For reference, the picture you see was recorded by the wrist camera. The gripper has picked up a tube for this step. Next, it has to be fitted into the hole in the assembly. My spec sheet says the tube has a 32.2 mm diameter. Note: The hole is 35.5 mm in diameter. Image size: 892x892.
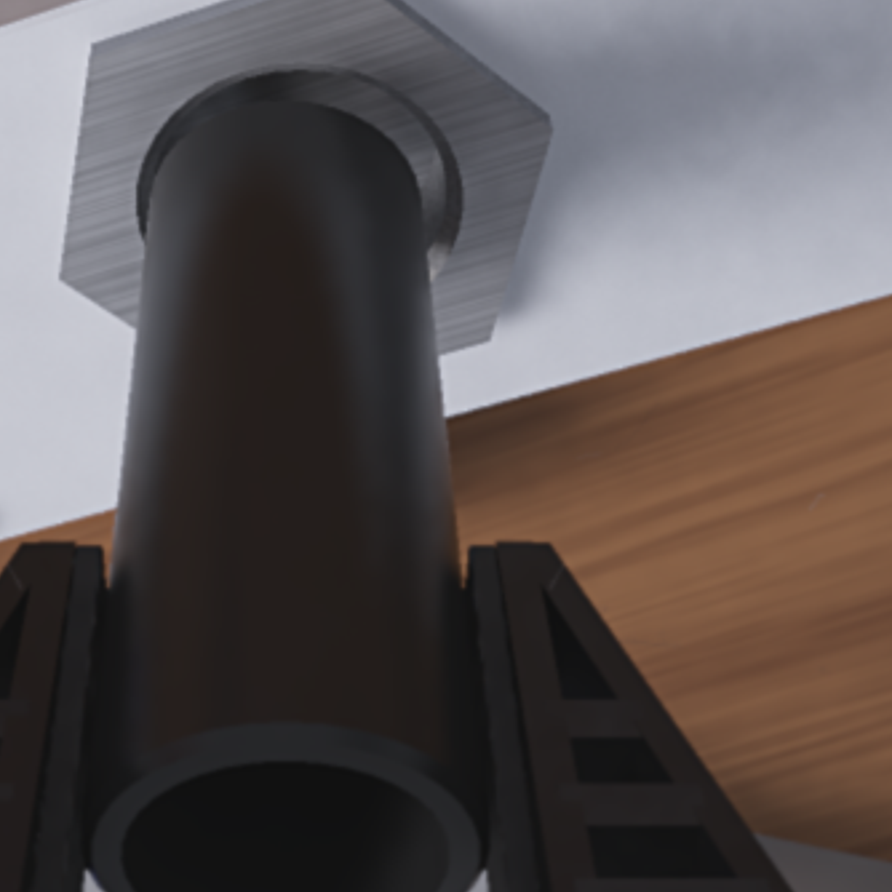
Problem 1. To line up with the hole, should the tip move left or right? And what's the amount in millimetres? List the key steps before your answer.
Tip at (285, 212), hole at (299, 207)
Gap along the axis ≈ 2.6 mm
Pushed straight in, it lands at (285, 200)
Its miss has a component of 13.6 px left
Scale that way ≈ 8.36 px/mm
Offset = 13.6 / 8.36 = 1.6 mm
Answer: right, 1.6 mm

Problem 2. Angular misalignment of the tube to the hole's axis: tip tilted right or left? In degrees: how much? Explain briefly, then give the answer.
Tip at (285, 212)
50 mm back along its center line: (285, 546)
If it were straight, that would be at (285, 514)
The difference has a component of 0.4 px left
At about 10.8 px/mm, that's 0.4 / 10.8 = 0.0 mm
Its tail end leans asin(0.0 / 50) = 0° that way
Answer: 0°

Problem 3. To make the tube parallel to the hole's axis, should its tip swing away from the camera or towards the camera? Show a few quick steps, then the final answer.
Tip at (285, 212)
50 mm back along its center line: (285, 546)
If it were straight, that would be at (285, 514)
The difference has a component of 33.3 px away from the camera
At about 8.0 px/mm, that's 33.3 / 8.0 = 4.2 mm
Its tail end leans asin(4.2 / 50) = 5° that way, so its tip points towards the camera
Answer: away

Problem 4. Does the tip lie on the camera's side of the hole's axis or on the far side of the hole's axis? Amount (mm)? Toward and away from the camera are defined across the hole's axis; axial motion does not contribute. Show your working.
Tip at (285, 212), hole at (299, 207)
Gap along the axis ≈ 2.6 mm
Pushed straight in, it lands at (285, 200)
Its miss has a component of 6.8 px towards the camera
Scale that way ≈ 7.0 px/mm
Offset = 6.8 / 7.0 = 1.0 mm
Answer: camera's side, 1.0 mm

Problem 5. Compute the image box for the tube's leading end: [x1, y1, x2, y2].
[149, 100, 421, 314]

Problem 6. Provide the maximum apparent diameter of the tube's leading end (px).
272 px

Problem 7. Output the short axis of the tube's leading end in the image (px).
213 px

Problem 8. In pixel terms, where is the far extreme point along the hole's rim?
(300, 325)

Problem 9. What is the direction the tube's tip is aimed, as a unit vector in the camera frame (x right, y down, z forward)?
[0.00, -0.56, 0.83]

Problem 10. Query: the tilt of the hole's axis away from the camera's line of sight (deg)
33°

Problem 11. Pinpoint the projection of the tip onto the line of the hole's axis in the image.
(299, 219)
